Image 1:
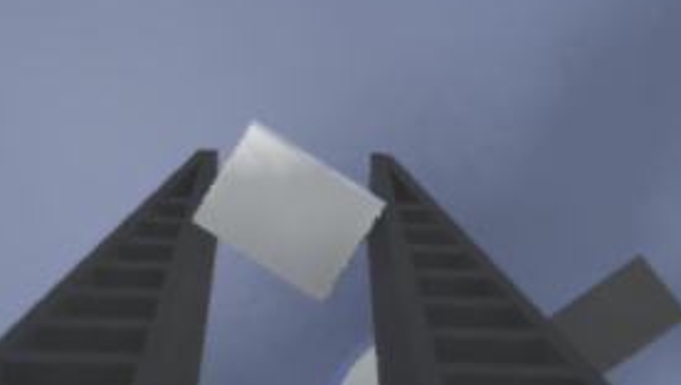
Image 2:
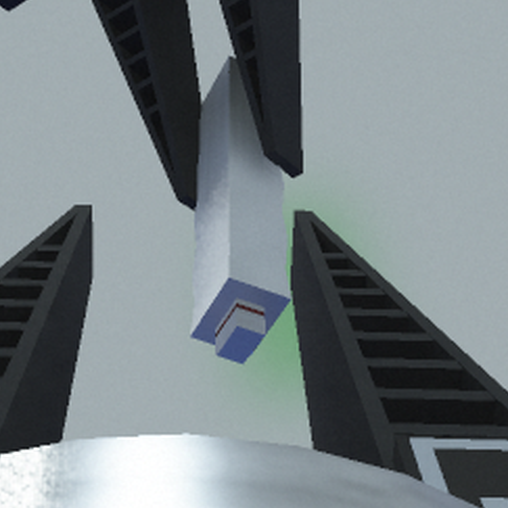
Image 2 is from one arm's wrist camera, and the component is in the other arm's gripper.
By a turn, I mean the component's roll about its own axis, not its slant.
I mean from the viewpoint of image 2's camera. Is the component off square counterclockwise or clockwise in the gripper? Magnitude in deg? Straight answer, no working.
Counterclockwise, 31°
